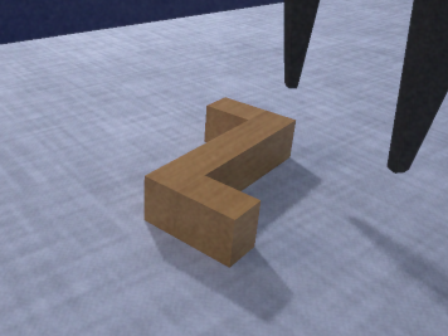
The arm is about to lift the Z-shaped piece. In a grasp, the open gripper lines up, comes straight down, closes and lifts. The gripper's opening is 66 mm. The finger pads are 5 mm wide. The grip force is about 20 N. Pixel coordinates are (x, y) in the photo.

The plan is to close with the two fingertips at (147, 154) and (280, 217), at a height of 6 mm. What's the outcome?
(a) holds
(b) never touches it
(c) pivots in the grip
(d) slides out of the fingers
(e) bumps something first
a
